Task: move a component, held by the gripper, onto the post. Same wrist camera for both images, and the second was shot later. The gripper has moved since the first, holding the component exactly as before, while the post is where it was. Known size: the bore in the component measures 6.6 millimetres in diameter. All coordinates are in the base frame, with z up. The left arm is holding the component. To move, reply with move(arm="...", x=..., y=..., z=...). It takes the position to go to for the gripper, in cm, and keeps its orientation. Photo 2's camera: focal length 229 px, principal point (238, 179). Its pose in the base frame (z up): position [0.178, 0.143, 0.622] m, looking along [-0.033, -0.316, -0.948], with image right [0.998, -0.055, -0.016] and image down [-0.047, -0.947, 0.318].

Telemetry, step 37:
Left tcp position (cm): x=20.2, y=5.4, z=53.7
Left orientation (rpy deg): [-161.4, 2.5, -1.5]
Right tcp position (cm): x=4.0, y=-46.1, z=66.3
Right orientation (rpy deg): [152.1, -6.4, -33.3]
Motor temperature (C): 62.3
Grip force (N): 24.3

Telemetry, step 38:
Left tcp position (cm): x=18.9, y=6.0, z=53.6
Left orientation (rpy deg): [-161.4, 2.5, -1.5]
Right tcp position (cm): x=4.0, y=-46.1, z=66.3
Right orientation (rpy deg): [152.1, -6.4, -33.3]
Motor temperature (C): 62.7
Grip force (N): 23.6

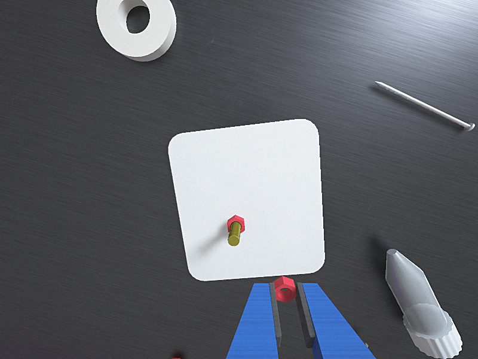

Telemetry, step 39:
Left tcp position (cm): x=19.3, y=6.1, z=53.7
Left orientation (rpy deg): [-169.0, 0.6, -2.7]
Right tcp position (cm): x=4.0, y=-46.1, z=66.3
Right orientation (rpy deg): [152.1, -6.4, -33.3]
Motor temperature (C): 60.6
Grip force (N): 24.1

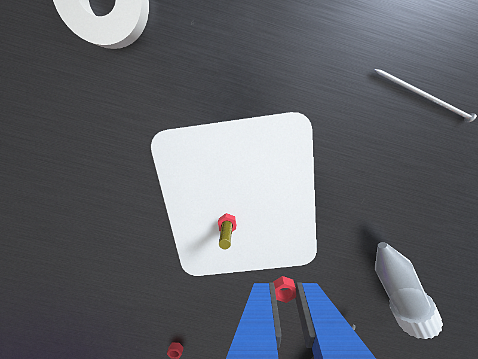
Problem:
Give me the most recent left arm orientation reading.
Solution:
[-169.0, 0.6, -2.7]
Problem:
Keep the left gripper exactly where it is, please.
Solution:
move(arm="left", x=19.3, y=6.1, z=53.7)
